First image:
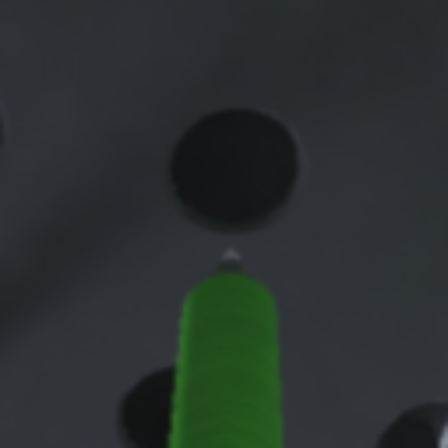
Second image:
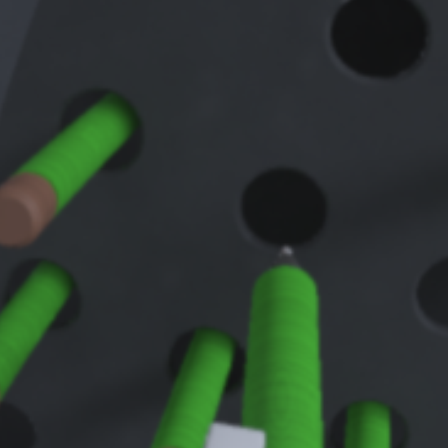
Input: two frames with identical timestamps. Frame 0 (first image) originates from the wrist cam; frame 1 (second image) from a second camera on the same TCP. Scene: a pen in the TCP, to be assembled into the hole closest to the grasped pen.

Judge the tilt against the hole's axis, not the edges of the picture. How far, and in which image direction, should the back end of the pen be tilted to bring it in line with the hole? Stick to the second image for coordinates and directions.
6° to the left
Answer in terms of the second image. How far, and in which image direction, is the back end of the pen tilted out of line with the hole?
6° to the right
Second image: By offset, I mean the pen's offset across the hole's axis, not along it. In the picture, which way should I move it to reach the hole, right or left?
left
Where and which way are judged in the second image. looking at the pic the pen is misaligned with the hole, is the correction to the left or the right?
to the left
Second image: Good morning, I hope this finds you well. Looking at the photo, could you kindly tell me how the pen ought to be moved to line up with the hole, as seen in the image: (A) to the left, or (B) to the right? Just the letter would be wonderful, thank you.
A
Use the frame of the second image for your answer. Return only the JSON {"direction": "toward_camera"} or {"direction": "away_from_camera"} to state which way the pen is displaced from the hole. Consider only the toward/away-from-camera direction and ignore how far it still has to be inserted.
{"direction": "toward_camera"}
